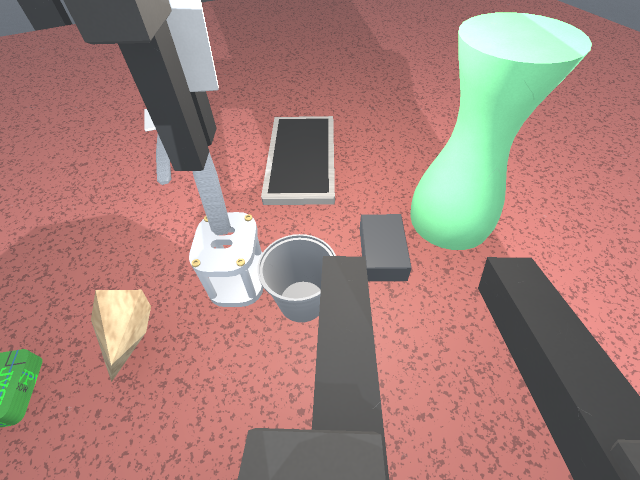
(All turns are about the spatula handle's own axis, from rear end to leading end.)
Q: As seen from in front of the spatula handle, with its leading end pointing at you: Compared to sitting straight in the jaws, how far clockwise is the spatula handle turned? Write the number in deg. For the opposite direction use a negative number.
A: 10
